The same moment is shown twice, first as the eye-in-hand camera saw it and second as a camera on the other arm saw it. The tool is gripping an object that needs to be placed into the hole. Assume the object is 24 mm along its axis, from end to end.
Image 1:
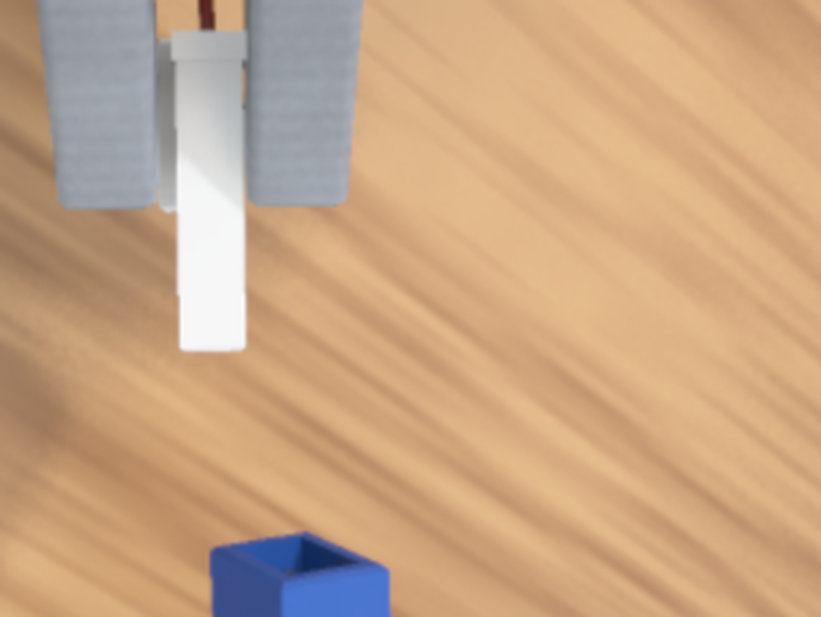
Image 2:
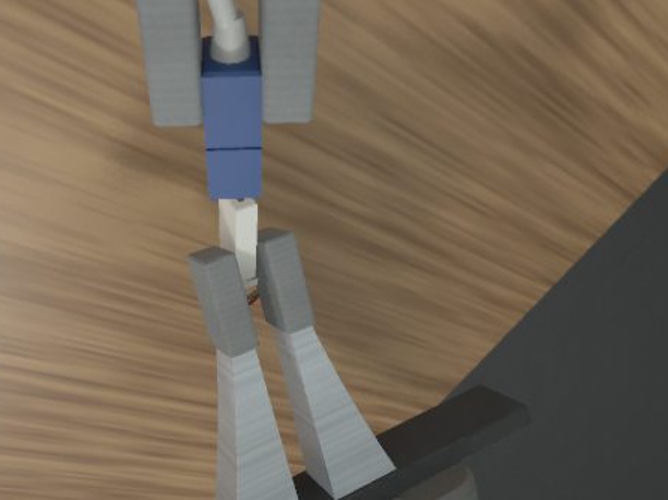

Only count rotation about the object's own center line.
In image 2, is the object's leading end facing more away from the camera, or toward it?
toward
